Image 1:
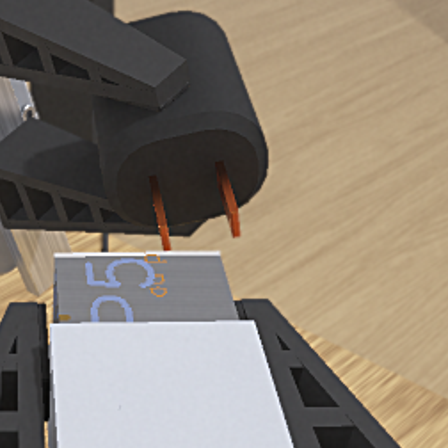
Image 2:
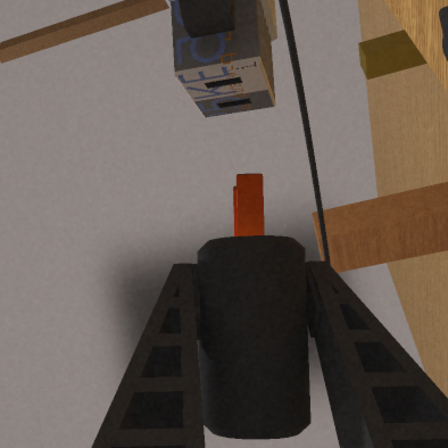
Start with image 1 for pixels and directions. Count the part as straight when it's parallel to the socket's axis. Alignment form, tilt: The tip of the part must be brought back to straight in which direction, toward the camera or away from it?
The tip must be brought back 2° toward the camera.
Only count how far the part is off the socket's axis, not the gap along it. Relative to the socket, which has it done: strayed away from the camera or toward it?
away
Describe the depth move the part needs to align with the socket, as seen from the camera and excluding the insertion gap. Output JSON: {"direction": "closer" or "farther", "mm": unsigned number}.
{"direction": "closer", "mm": 4.5}
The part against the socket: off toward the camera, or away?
away
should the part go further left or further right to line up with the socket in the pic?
further left
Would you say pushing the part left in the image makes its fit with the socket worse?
No
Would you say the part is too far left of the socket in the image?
No
